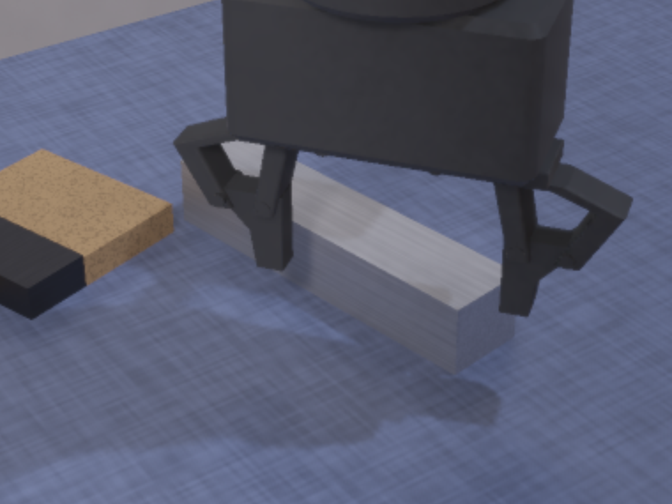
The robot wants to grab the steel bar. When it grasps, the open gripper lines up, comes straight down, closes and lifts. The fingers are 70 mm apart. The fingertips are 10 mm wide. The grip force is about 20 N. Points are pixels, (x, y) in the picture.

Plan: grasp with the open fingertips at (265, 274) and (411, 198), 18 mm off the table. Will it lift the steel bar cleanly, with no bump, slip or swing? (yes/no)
yes
